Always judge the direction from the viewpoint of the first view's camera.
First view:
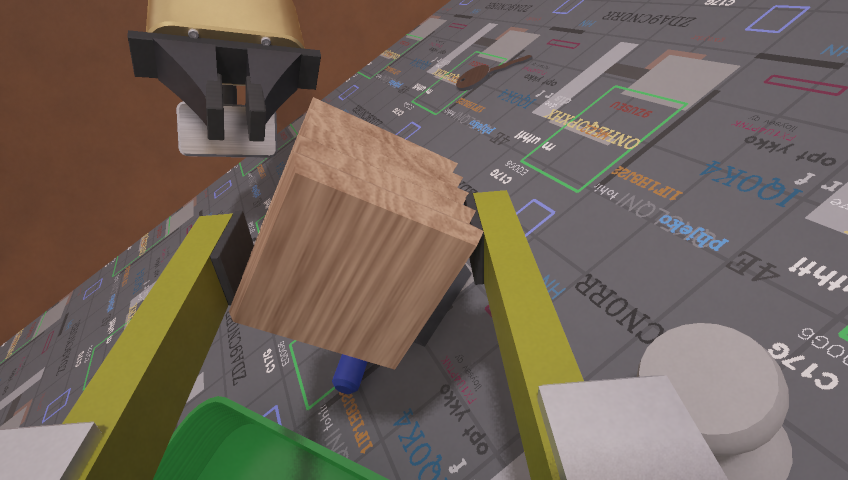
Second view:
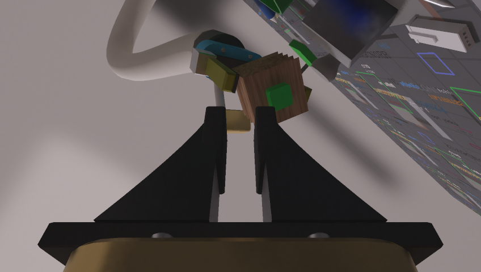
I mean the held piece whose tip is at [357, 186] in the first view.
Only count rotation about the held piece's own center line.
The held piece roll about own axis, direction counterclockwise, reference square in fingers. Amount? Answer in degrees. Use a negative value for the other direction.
-32
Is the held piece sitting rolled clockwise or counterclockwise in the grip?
clockwise
